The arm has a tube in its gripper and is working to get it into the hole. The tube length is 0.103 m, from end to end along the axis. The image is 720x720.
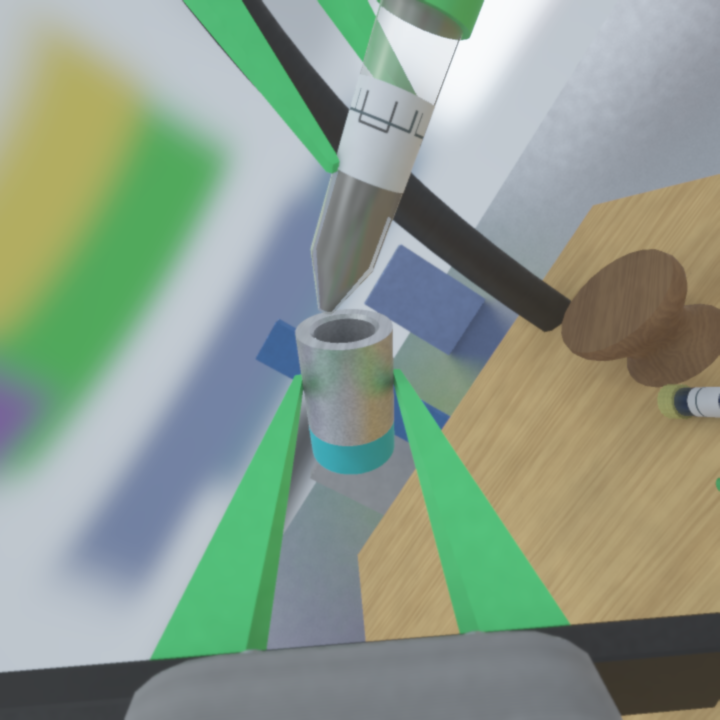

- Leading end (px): [325, 310]
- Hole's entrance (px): [344, 327]
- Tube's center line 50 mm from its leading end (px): [368, 181]
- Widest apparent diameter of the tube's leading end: 15 px
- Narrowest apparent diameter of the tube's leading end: 6 px
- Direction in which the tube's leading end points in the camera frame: [-0.33, 0.80, 0.50]
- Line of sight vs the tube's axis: 65 deg
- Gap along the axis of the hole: 9.2 mm
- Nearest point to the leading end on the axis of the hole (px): [342, 306]
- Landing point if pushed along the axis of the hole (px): [327, 331]

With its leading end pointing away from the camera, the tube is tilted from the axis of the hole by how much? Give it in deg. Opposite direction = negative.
5

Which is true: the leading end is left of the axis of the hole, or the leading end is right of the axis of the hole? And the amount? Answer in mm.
Left, 6.9 mm

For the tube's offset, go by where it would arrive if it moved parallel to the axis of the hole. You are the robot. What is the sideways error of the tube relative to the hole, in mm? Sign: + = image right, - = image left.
-6.9 mm
